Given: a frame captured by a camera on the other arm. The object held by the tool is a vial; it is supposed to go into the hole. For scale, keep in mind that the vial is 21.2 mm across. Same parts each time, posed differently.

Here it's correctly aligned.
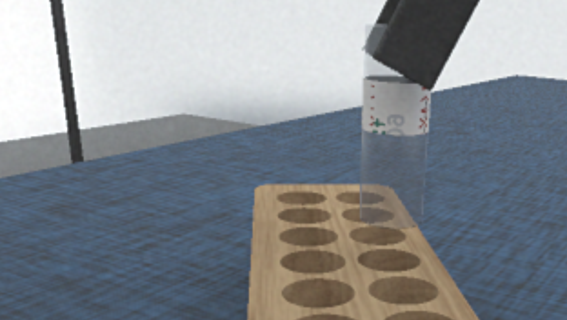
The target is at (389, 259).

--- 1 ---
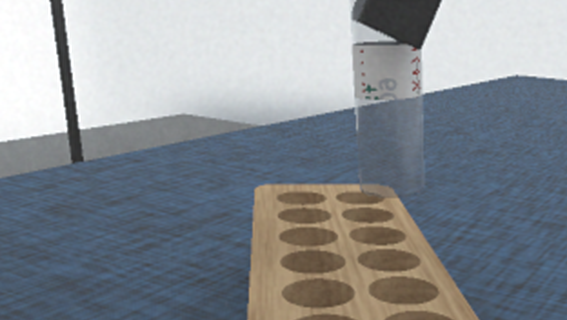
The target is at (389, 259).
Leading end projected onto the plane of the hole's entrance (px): (389, 259)
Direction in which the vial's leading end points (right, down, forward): [0.03, 0.92, 0.39]
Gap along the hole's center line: 24.6 mm

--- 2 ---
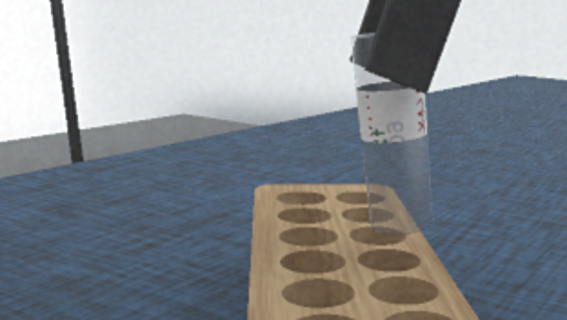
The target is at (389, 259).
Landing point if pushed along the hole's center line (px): (400, 260)
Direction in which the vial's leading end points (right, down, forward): [0.08, 0.92, 0.40]
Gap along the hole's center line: 12.4 mm

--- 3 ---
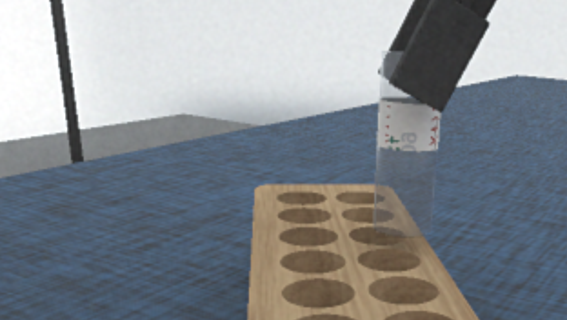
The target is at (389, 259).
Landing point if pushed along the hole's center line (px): (401, 244)
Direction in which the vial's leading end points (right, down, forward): [-0.07, 0.94, 0.34]
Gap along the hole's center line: 5.4 mm

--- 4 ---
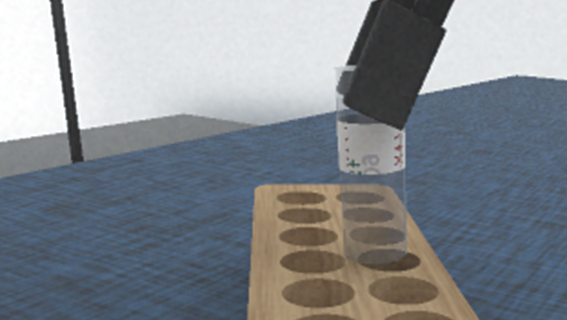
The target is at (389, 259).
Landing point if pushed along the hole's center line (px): (375, 260)
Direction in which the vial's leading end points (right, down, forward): [0.01, 0.93, 0.38]
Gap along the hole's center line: 2.0 mm

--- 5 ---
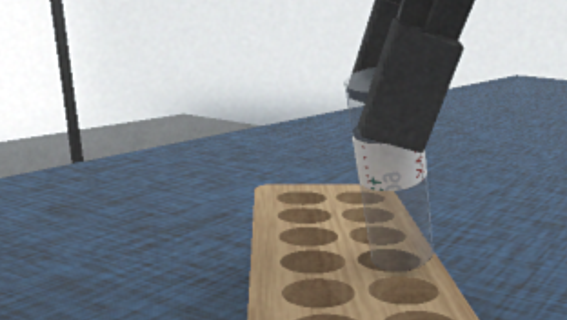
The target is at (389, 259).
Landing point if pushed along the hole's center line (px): (402, 263)
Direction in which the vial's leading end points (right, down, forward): [0.09, 0.81, 0.58]
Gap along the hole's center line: 2.8 mm

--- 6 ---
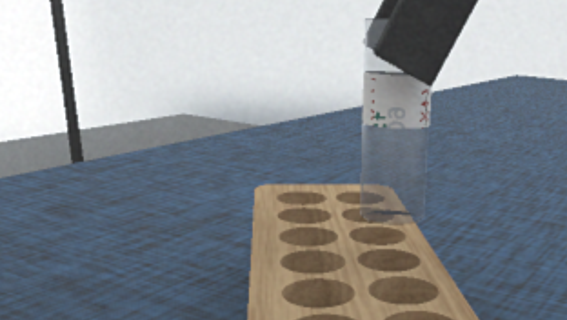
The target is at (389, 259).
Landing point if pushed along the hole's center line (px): (390, 261)
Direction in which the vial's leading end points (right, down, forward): [-0.05, 0.94, 0.33]
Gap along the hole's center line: 15.8 mm

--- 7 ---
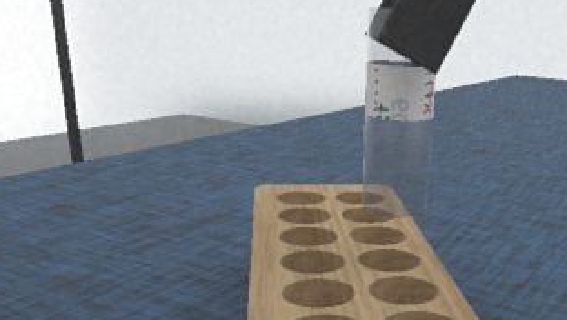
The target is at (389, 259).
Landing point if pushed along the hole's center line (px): (392, 262)
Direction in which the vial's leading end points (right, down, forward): [-0.06, 0.93, 0.38]
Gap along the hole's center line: 18.9 mm
